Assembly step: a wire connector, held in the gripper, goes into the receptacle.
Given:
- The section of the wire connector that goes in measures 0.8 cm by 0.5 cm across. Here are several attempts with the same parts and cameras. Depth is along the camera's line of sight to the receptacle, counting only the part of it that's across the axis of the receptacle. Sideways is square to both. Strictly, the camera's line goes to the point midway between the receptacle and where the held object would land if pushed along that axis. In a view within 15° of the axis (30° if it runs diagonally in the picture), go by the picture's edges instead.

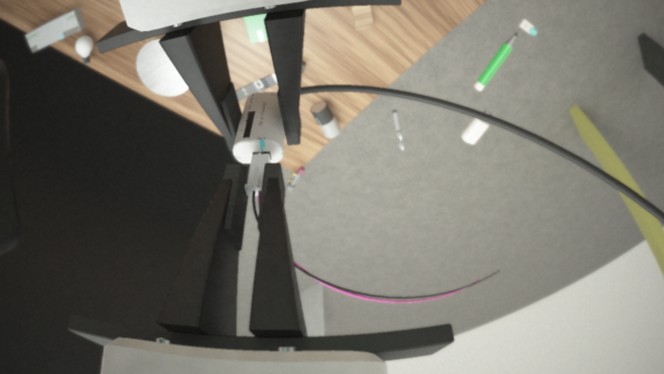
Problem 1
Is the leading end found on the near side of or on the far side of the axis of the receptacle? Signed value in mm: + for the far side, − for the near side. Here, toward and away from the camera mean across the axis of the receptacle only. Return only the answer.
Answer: 0.0
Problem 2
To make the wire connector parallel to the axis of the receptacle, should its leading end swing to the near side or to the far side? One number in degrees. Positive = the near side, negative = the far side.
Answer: 0
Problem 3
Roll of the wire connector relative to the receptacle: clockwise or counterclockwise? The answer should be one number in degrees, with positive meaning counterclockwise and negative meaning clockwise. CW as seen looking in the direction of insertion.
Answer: 0
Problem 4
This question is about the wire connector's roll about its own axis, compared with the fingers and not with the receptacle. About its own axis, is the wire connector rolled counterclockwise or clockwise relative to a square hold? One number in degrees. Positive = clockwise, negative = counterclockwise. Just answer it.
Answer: 0
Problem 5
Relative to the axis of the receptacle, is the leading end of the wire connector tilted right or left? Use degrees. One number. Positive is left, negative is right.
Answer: 0
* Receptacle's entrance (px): (261, 155)
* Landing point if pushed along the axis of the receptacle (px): (261, 155)

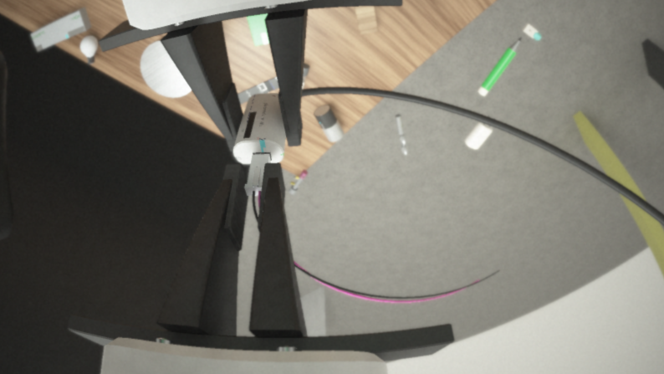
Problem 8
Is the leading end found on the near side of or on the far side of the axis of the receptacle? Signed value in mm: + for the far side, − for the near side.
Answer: 0.1
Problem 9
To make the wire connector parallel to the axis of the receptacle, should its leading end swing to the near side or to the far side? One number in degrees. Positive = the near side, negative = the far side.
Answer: -1
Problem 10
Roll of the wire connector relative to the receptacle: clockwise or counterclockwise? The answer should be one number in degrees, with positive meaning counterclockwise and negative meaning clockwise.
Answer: 0
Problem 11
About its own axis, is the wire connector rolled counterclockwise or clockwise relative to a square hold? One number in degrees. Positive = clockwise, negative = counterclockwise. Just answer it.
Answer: 0
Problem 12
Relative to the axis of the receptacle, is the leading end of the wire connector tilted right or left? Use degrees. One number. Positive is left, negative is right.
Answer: 1
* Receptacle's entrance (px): (262, 156)
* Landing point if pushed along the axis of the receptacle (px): (261, 156)

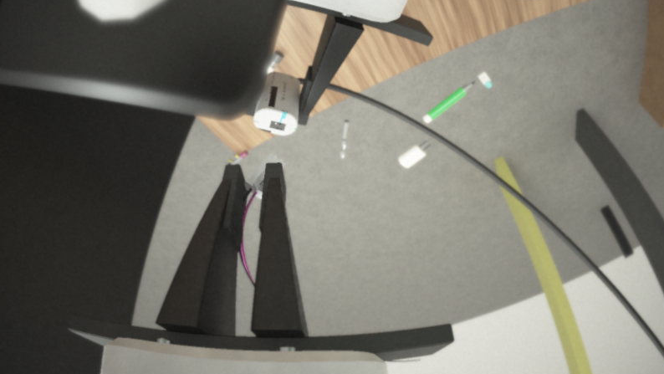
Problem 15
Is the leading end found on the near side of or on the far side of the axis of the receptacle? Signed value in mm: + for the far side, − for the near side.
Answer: -5.3
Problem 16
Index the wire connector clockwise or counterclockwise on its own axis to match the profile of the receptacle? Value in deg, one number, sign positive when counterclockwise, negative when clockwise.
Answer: 1
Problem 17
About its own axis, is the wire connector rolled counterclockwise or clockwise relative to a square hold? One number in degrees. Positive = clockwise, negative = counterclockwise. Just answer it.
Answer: 22
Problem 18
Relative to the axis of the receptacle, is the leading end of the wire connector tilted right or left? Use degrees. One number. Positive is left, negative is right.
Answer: -26
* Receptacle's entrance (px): (277, 125)
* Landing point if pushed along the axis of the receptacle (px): (281, 118)

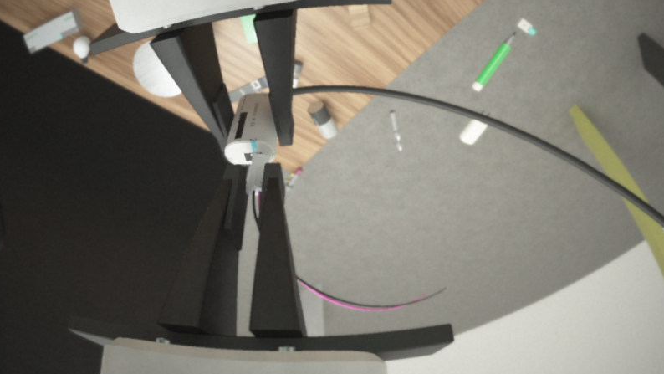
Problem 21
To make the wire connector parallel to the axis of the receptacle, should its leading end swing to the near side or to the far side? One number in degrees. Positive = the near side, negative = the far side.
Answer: -1
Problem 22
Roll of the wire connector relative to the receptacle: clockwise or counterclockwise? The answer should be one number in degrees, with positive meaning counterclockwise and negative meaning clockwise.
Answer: -14
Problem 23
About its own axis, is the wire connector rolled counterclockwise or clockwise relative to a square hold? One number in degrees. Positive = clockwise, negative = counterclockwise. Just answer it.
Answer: 14
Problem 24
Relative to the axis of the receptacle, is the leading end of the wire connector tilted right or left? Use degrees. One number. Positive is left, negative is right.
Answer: 0
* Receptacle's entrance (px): (253, 156)
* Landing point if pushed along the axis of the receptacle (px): (261, 156)

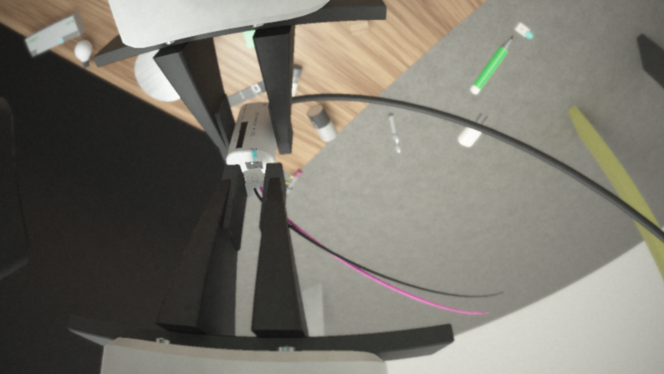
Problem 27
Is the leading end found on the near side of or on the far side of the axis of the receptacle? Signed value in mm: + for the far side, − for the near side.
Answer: 0.0
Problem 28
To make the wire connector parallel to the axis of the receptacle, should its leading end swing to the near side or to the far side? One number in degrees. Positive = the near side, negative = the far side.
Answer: 33
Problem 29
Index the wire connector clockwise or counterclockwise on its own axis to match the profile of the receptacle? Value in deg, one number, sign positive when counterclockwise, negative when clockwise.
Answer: 0
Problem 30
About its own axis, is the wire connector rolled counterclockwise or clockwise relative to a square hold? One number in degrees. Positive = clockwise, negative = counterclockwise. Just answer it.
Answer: -5
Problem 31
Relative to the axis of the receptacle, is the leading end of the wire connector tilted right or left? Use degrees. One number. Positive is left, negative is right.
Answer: 9
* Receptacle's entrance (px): (254, 165)
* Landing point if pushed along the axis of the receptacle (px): (254, 165)

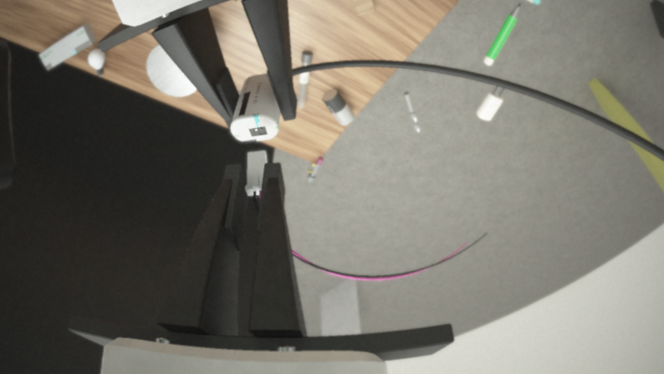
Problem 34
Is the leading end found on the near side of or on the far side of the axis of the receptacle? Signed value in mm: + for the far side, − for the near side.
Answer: 1.1
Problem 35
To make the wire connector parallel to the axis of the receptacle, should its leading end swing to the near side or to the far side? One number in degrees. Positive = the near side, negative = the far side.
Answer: -6
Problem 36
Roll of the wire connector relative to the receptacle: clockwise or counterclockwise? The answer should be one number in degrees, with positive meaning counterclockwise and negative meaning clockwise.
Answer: -7
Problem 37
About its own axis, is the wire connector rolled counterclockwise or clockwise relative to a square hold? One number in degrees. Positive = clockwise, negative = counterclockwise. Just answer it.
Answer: 0
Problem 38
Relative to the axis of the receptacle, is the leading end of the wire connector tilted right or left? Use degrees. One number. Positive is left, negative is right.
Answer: 7
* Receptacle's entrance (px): (258, 131)
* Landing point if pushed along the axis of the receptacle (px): (260, 133)

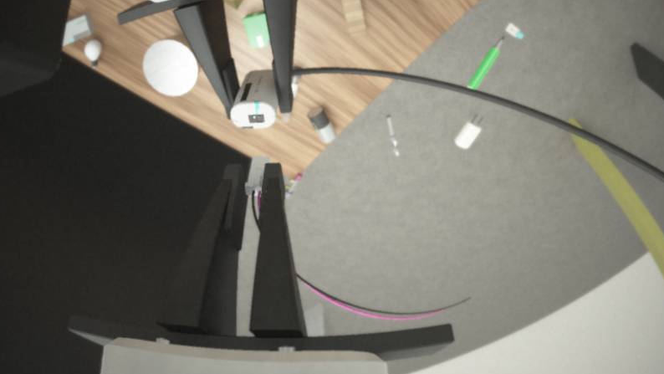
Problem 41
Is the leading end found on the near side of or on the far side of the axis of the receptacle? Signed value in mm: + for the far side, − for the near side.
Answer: 3.8
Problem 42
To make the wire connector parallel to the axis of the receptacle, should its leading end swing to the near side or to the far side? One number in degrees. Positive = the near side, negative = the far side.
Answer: 0
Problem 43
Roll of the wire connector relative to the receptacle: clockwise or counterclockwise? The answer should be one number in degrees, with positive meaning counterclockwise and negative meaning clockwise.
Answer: -8
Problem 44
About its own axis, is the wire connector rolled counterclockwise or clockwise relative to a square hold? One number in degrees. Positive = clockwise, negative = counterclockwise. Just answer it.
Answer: 8
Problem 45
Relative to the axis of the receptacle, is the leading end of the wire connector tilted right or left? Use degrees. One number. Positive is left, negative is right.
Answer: 0
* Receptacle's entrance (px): (256, 118)
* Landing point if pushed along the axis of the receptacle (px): (268, 127)

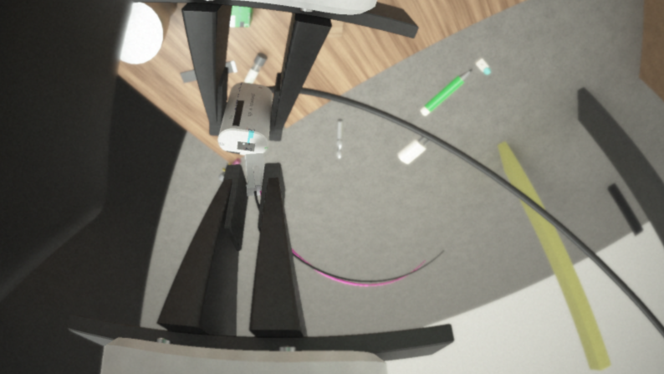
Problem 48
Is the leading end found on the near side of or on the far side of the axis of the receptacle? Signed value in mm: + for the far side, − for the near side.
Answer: 1.1
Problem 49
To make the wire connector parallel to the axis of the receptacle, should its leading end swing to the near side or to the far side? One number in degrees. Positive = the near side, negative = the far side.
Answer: 0
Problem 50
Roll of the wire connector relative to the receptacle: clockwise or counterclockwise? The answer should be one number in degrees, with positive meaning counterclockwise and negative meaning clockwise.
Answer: 7
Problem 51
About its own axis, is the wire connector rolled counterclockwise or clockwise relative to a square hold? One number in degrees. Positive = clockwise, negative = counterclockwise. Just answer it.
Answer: 11
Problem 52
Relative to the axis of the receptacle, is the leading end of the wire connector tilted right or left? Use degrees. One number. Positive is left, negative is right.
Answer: 9
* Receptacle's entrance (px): (246, 146)
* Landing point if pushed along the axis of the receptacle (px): (255, 149)
